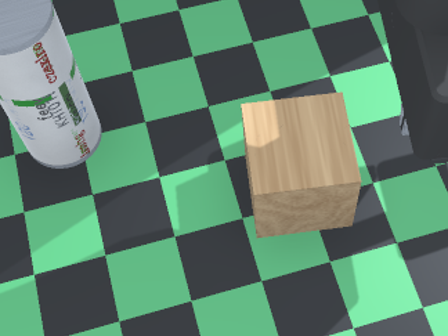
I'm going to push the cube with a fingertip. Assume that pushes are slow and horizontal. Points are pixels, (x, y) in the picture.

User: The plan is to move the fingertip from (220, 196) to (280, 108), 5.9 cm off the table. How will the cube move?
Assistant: It slides, and turns clockwise by about 30° (seen from above).
